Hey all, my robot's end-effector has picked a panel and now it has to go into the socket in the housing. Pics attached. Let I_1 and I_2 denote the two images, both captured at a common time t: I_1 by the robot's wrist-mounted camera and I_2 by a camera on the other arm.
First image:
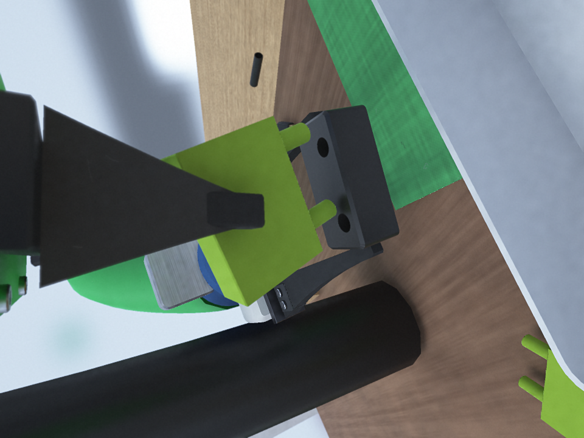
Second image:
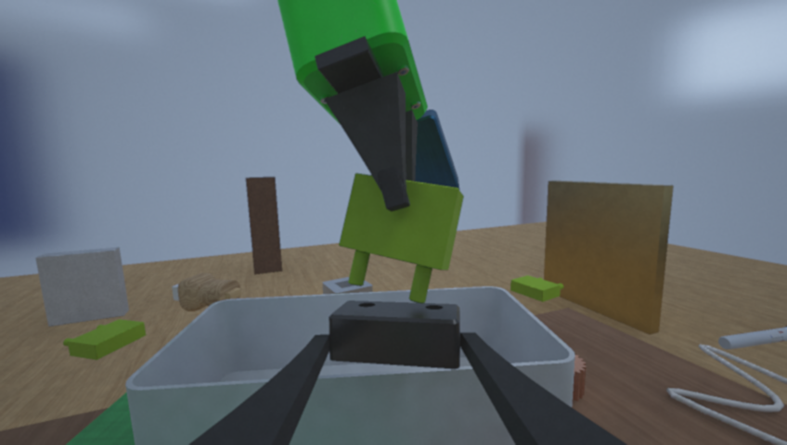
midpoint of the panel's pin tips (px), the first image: (317, 171)
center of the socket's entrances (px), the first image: (333, 185)
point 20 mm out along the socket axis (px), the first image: (286, 198)
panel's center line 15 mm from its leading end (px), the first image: (287, 187)
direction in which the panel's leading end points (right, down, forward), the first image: [0.71, -0.45, 0.54]
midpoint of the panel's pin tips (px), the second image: (385, 292)
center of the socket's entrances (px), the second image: (399, 306)
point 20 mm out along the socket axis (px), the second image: (399, 259)
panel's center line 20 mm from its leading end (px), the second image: (395, 247)
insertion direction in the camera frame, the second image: [0.02, 1.00, 0.04]
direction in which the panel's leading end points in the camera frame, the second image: [-0.22, 0.97, -0.06]
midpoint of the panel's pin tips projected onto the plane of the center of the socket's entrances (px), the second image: (385, 305)
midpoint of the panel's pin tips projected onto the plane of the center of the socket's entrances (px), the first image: (329, 168)

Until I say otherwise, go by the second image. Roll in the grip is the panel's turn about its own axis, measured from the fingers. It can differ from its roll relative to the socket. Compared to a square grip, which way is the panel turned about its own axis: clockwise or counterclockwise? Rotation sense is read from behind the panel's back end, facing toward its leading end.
clockwise

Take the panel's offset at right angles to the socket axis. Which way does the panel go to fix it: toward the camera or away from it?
Toward the camera, 2 mm.

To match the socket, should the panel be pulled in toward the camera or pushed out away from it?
Pulled in

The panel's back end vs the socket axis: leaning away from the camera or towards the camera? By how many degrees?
5° away

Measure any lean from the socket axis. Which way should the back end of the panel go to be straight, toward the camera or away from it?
Toward the camera, by 5°.

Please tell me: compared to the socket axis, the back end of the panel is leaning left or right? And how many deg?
13° right

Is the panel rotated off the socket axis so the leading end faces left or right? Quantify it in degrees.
13° left

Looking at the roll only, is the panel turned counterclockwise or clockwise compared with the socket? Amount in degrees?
10° clockwise
